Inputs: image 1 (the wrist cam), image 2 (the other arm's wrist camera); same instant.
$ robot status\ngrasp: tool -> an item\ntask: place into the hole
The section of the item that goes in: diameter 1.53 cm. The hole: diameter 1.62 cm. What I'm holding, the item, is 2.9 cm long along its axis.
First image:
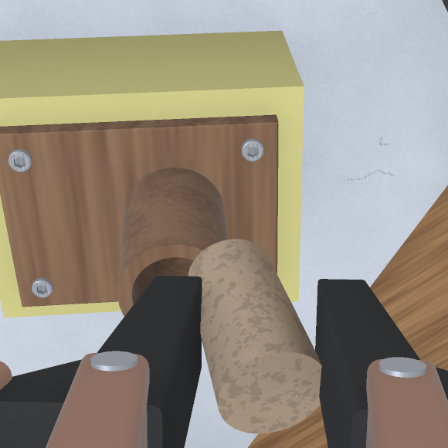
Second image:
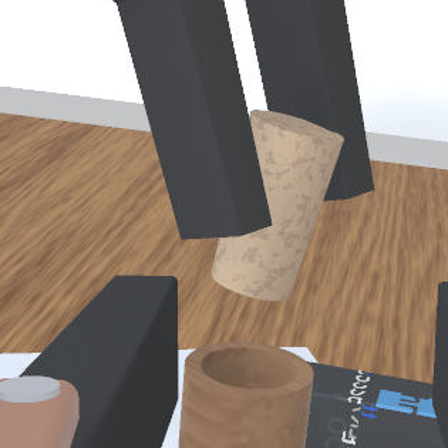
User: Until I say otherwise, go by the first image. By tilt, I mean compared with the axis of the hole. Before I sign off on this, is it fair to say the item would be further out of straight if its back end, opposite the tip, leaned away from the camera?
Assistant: Yes
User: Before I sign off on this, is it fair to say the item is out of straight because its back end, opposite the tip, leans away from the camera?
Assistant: Yes
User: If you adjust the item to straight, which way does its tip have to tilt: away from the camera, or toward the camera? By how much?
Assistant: Away from the camera, 6 degrees
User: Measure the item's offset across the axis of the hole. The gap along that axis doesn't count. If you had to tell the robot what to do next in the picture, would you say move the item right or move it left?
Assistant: I'd say move it left.
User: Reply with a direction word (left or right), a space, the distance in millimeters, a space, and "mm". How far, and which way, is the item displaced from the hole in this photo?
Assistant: right 10 mm
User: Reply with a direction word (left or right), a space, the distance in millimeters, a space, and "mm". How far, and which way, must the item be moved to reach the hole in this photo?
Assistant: left 10 mm
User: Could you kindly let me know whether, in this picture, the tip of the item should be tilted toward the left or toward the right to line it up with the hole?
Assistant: The tip should be tilted toward the right.
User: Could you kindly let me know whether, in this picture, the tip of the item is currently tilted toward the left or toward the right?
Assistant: The tip is tilted toward the left.
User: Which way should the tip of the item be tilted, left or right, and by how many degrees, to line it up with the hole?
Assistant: Right, 9 degrees
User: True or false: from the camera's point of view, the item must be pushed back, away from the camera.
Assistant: True
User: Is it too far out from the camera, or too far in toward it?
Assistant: Too far in toward the camera, 10 mm.
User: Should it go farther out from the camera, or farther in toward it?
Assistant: Farther out from the camera, 10 mm.
